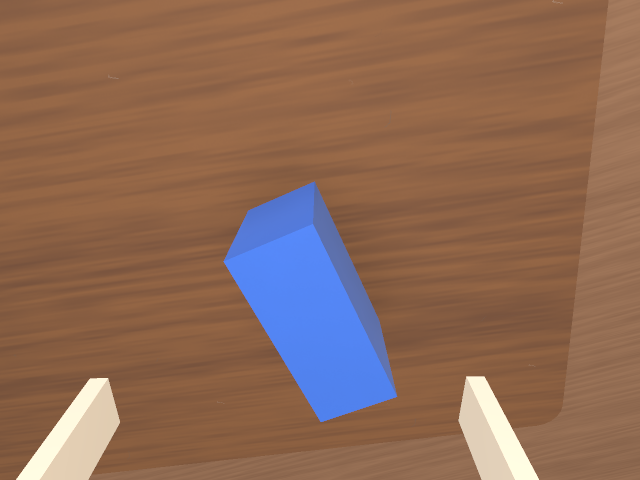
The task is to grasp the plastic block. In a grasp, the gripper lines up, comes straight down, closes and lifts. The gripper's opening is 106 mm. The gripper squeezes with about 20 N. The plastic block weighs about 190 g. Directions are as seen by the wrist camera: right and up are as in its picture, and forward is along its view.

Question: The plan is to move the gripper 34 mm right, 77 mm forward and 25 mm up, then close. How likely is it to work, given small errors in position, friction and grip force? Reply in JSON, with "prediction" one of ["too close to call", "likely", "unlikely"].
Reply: {"prediction": "too close to call"}

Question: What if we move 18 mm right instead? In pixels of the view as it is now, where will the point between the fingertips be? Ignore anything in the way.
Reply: [347, 399]

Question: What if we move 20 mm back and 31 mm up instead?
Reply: [282, 308]
